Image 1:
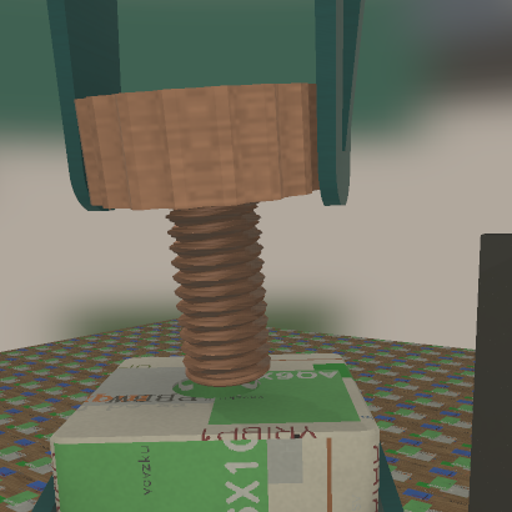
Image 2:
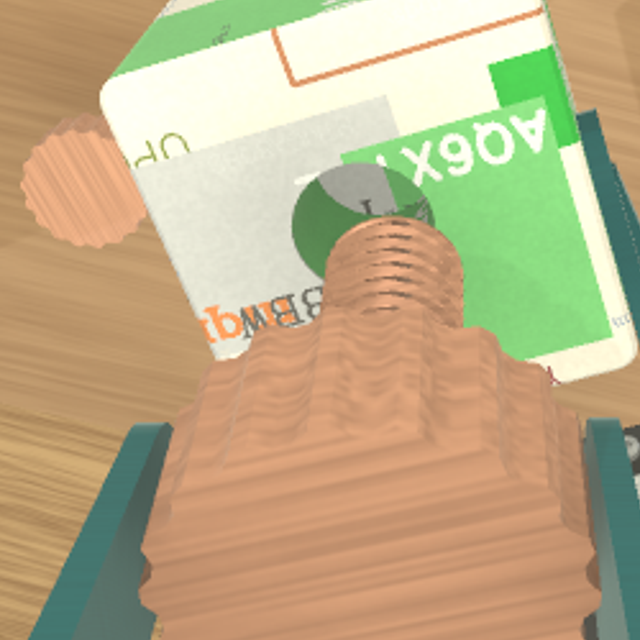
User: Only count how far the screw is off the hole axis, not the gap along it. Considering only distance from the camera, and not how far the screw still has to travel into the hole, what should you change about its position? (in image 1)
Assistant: Move it farther from the camera
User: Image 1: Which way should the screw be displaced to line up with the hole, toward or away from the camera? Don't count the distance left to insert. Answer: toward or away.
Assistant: away
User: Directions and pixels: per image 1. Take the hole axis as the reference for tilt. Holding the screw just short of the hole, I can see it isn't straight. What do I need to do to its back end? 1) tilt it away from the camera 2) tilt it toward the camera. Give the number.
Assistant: 1
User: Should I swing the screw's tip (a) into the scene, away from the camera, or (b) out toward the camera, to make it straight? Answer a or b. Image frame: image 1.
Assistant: b
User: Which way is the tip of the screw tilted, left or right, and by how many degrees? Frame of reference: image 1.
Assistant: Right, 3 degrees
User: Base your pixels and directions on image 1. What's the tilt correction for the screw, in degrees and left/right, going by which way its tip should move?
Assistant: 3° left
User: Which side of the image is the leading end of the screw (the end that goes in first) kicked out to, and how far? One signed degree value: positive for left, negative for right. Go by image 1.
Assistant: -3°
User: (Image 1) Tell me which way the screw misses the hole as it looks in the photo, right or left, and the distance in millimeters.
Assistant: Right, 2 millimeters
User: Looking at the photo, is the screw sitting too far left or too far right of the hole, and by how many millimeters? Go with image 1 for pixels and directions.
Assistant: Too far right, 2 mm
